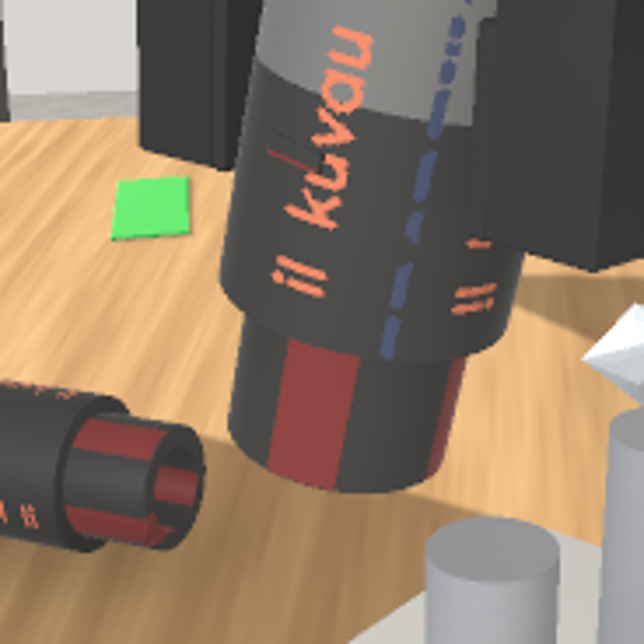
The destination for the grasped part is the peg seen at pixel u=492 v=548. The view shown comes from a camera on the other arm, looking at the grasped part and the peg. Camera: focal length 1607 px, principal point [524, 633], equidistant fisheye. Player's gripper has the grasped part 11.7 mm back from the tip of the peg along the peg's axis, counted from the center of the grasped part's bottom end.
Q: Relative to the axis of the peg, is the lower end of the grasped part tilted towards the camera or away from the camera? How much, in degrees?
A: Away, 3°

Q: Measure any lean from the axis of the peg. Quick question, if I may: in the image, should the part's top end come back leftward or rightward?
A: It should come back 11° leftward.

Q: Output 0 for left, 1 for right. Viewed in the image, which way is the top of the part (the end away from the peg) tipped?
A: 1
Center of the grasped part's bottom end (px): [336, 437]
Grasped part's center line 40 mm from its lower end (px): [422, 16]
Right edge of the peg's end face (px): [560, 547]
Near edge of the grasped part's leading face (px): [330, 493]
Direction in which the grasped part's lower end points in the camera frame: [-0.22, 0.80, 0.55]
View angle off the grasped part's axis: 62°
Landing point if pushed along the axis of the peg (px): [339, 548]
